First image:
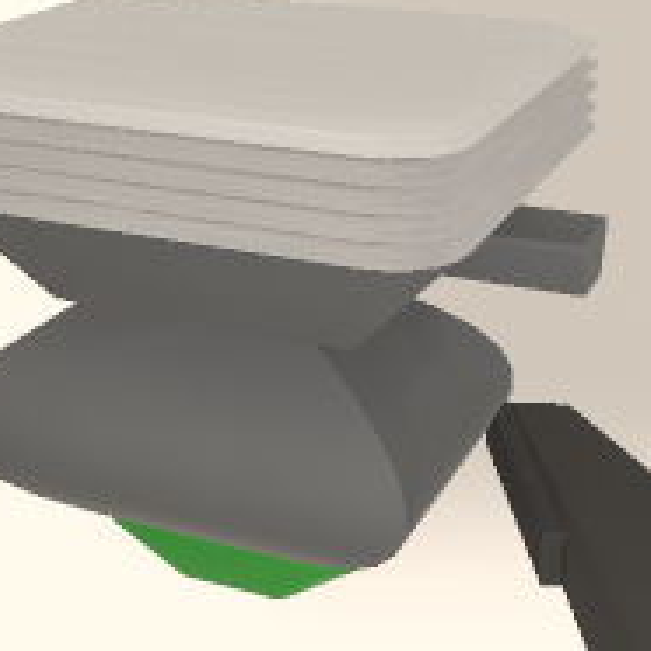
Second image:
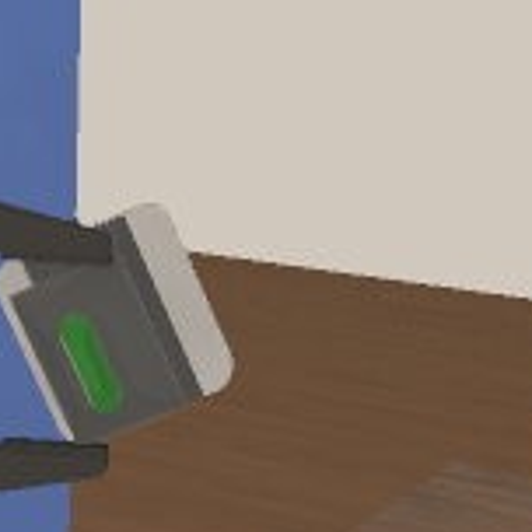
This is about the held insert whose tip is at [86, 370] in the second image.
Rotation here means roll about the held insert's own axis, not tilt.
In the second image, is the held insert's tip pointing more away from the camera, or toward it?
toward
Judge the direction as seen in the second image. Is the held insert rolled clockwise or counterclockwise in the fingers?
counterclockwise
